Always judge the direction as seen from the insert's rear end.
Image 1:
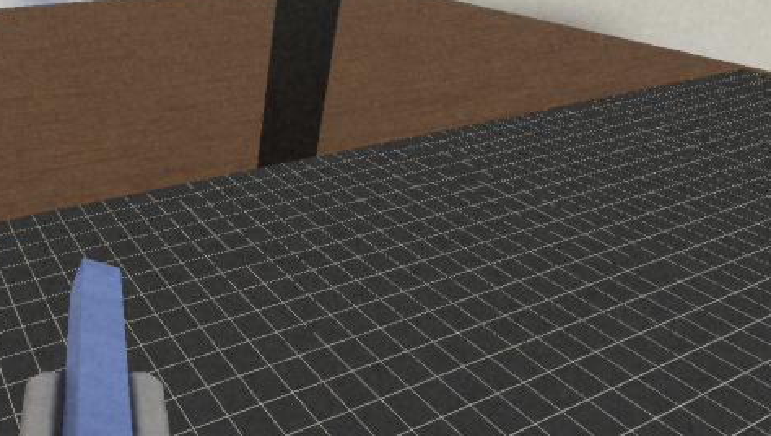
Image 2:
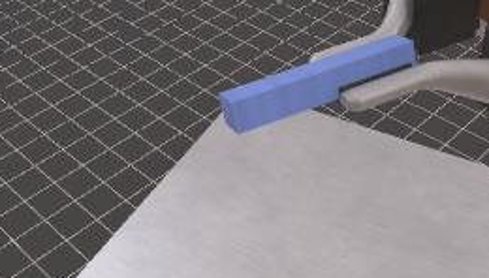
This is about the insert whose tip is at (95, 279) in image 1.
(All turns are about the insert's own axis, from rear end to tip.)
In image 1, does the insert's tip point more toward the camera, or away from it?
away
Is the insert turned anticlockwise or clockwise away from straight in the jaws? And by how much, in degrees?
clockwise, 18.9°
